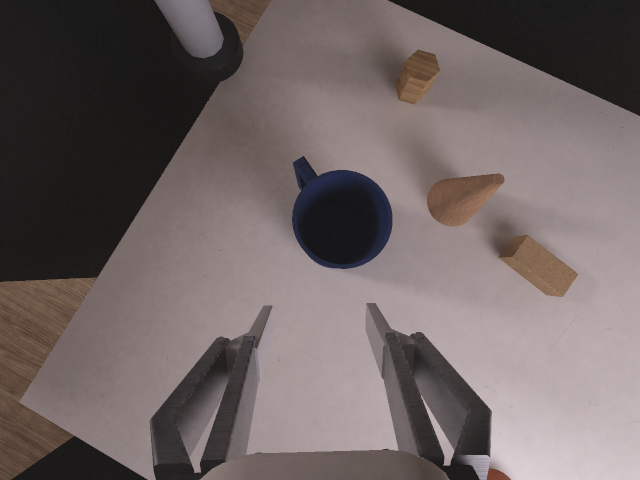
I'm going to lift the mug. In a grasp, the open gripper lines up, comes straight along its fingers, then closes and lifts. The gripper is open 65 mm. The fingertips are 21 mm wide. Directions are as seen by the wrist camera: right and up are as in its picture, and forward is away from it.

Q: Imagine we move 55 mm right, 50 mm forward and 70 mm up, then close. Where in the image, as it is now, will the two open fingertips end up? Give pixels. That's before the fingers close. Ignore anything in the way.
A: (344, 224) and (415, 223)

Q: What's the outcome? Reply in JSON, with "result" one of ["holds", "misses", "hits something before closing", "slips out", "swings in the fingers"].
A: {"result": "holds"}
